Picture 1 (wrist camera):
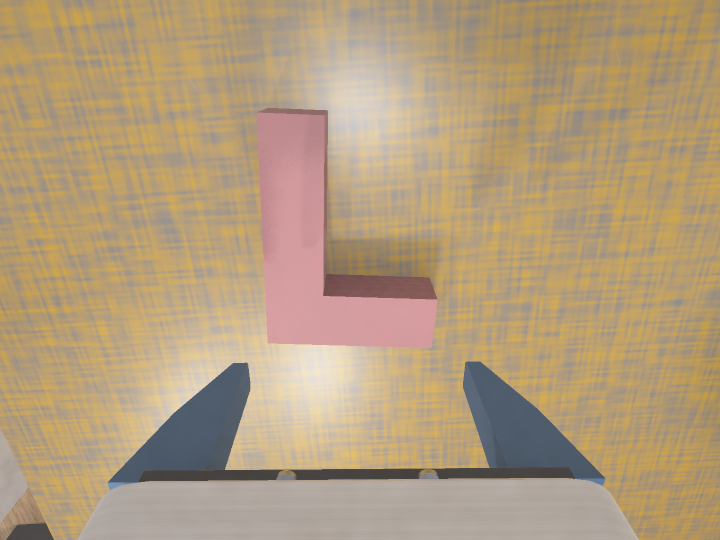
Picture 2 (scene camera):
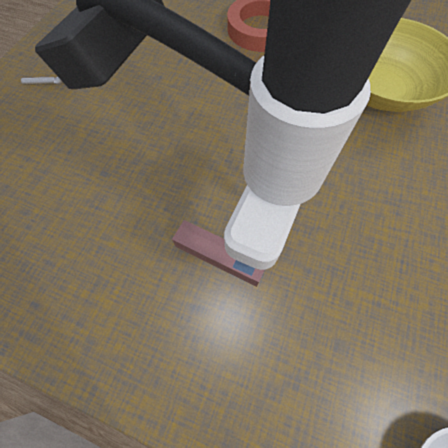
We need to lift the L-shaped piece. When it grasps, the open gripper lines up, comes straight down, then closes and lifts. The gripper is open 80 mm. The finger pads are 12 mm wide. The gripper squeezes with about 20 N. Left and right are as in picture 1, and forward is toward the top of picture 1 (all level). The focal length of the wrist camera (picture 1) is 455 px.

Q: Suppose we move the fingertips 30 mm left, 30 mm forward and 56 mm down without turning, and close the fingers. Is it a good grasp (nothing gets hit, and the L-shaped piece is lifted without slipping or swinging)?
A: Yes
